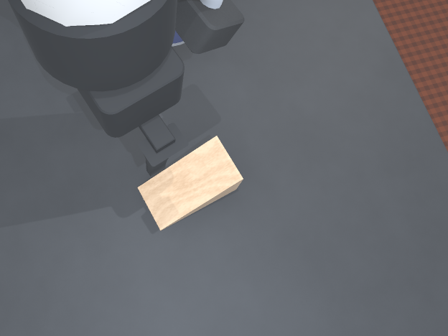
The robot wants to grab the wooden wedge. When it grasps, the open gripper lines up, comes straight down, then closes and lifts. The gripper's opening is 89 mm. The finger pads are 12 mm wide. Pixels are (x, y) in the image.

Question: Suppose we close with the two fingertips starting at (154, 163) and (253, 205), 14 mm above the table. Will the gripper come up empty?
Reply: Yes
